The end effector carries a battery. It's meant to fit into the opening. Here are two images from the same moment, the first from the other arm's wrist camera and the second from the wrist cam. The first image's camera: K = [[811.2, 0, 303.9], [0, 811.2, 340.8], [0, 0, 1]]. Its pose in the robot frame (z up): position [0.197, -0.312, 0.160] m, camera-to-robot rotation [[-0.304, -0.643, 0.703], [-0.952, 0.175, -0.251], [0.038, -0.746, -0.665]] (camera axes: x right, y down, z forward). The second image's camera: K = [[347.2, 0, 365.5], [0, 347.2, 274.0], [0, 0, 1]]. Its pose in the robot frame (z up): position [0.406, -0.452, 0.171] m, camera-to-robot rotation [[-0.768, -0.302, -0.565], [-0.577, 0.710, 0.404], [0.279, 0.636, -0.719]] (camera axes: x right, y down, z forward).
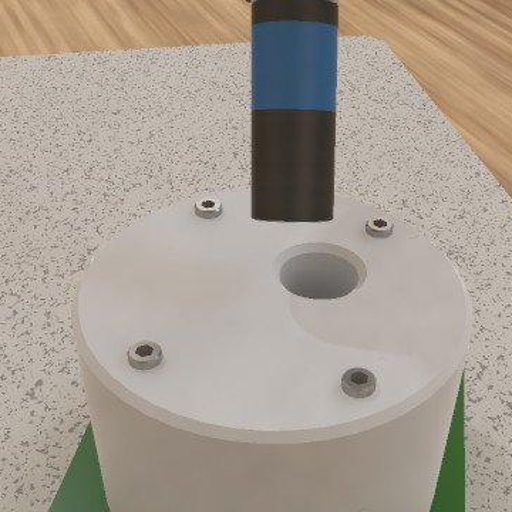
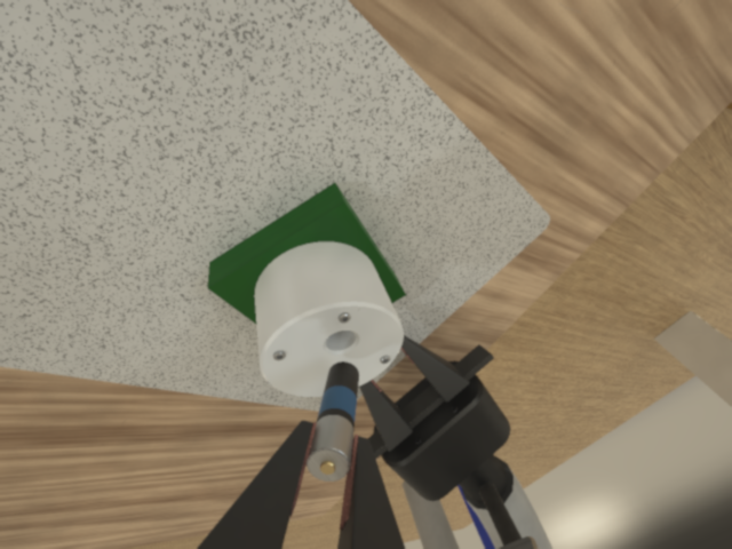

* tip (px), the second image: (343,374)
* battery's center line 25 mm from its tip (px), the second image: (337,412)
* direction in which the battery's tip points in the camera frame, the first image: [-0.02, 0.98, 0.21]
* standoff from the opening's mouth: 1.3 cm

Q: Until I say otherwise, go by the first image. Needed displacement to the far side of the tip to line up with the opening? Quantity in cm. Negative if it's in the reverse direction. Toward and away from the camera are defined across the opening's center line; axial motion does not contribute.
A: +0.4

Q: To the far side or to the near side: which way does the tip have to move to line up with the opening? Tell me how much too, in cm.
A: far side, 0.4 cm
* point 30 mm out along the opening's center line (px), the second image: (358,399)
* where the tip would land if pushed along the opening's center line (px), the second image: (337,351)
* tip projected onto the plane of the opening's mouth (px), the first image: (290,280)
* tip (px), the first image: (292,220)
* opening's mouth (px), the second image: (341,342)
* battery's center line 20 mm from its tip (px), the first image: (293,99)

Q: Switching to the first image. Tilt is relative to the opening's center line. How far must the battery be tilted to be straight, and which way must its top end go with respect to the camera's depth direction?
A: 29.3 degrees, top end toward the camera

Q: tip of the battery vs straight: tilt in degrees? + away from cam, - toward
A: -29.3°
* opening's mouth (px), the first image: (319,269)

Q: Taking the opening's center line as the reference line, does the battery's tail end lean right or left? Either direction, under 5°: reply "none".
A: none

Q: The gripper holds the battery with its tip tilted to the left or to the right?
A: The tip is tilted to the right.

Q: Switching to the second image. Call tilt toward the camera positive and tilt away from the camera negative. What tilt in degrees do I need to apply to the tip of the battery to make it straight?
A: +25.9°

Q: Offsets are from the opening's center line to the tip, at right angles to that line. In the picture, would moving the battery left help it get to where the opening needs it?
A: No

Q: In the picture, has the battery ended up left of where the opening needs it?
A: Yes
